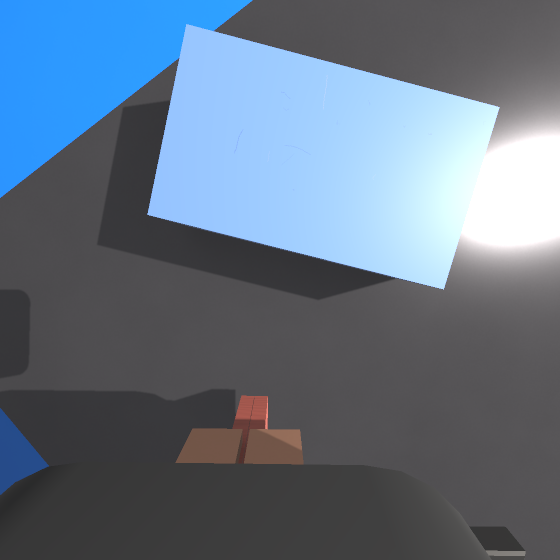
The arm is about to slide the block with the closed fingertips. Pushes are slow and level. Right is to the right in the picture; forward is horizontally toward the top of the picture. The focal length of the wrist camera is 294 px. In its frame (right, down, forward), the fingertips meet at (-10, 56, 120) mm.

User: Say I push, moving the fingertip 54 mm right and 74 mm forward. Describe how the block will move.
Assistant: It slides, and turns counterclockwise by about 25° (seen from above).
